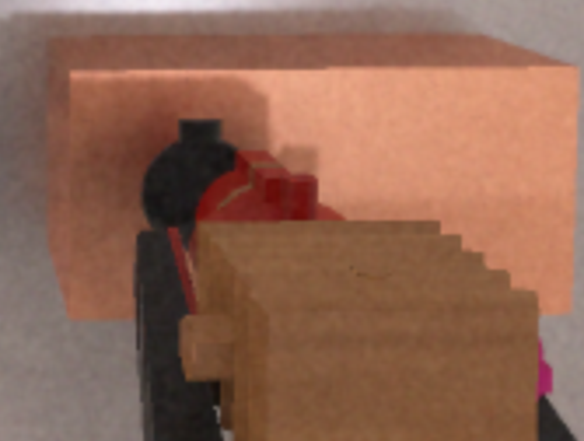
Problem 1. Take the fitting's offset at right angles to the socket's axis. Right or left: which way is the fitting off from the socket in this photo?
It's off to the right.
